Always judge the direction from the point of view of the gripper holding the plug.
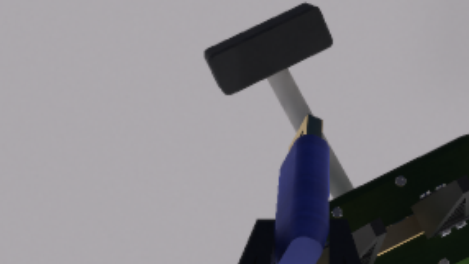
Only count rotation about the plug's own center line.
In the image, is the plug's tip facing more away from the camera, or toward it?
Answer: away
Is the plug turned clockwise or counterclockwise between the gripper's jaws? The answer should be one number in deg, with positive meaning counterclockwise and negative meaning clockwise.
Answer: -26
